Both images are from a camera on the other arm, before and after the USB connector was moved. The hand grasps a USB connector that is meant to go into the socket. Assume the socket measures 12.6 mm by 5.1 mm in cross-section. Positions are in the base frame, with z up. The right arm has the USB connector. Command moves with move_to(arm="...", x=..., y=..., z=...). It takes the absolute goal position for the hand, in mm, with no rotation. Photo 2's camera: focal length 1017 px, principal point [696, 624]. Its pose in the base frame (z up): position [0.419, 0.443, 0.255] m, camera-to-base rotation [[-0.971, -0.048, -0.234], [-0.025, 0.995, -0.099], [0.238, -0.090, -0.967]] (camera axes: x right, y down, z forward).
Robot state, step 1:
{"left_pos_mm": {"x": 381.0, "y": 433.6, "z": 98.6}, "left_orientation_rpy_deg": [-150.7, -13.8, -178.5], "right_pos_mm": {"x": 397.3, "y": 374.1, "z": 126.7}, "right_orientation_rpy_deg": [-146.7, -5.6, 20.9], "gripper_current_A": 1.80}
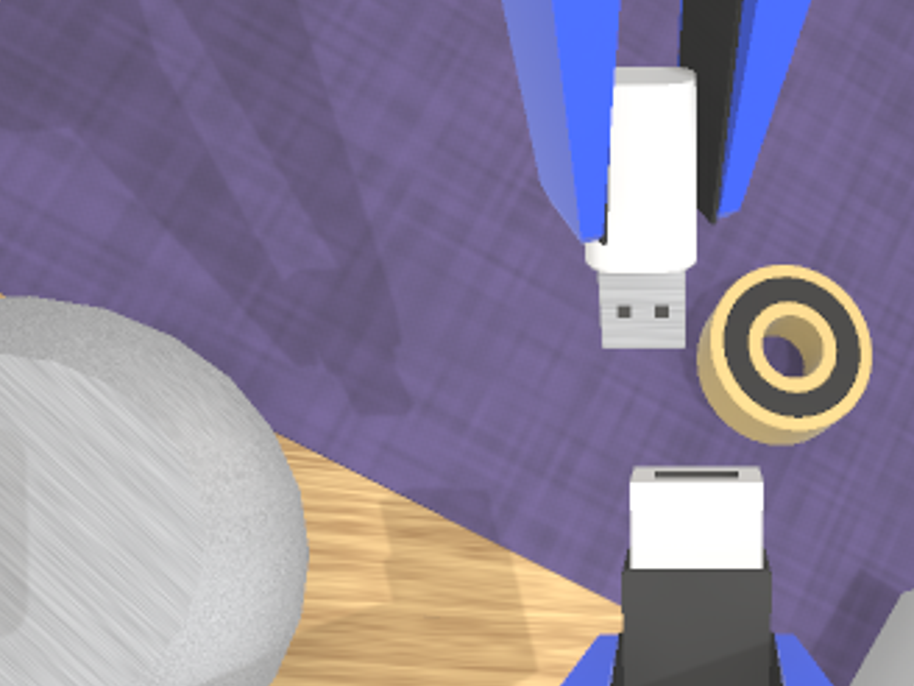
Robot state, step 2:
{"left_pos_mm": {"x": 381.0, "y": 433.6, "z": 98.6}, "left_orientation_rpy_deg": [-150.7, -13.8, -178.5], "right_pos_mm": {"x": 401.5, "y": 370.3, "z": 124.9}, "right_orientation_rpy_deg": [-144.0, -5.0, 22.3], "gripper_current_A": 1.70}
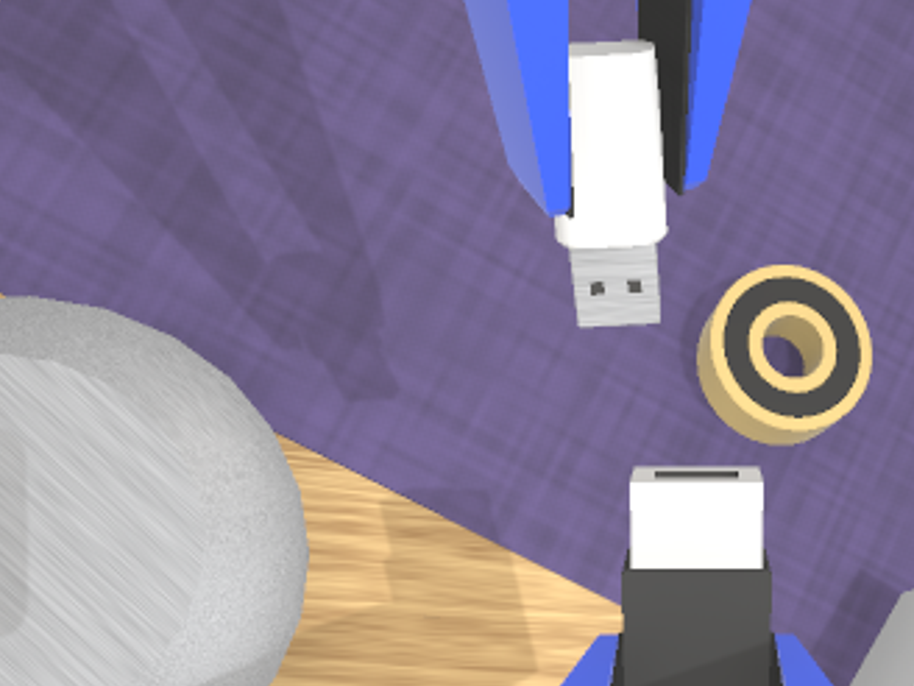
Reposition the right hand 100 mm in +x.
move_to(arm="right", x=501.5, y=370.3, z=124.9)
